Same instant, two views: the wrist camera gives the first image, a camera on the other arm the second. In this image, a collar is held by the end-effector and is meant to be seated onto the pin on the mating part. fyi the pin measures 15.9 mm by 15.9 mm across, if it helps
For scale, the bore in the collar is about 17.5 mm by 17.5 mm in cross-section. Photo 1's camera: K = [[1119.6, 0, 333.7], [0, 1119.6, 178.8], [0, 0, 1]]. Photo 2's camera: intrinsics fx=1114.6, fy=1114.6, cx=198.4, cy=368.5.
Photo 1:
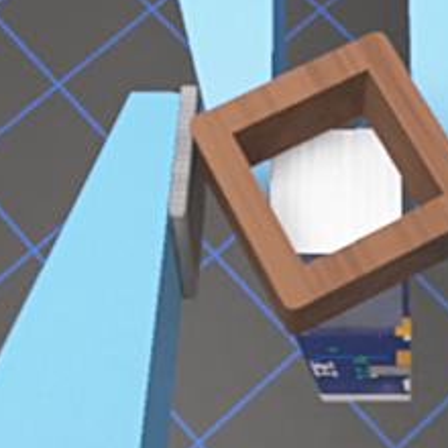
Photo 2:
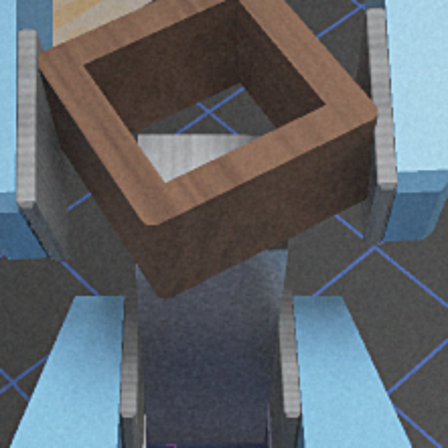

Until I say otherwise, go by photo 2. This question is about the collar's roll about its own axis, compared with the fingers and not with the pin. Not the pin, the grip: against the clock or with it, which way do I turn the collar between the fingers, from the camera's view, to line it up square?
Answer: with
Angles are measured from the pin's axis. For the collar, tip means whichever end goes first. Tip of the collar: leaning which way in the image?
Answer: Right
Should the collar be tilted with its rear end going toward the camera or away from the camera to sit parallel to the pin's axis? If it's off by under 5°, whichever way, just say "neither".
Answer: neither
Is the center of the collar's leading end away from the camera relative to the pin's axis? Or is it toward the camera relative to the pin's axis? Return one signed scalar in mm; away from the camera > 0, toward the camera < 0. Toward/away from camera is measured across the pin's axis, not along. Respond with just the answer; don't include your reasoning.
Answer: +2
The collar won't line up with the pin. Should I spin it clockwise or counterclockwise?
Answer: Spin it 29° clockwise.
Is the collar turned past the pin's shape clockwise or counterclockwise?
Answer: counterclockwise
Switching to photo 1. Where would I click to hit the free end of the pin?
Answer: [335, 190]
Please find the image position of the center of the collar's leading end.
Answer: [334, 202]
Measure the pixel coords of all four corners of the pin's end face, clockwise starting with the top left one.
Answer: [272, 131], [399, 129], [400, 251], [269, 253]
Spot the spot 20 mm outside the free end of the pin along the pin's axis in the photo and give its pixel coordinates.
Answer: [323, 129]
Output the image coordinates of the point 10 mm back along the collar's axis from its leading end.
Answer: [336, 172]
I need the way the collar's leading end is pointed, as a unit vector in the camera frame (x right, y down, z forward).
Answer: [-0.02, 0.37, 0.93]
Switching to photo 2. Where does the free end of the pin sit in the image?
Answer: [210, 190]
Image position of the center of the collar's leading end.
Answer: [210, 167]
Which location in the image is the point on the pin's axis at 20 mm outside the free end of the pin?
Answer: [214, 47]
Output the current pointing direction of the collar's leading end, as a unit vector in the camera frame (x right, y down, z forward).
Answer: [0.07, 0.49, 0.87]
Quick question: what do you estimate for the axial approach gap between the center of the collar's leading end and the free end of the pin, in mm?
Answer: 1
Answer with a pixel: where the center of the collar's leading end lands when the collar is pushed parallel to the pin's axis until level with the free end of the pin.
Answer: [209, 175]
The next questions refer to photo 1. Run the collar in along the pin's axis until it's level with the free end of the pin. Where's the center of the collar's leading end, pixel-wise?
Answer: [335, 206]
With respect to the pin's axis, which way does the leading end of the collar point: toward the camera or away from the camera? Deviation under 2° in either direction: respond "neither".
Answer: neither
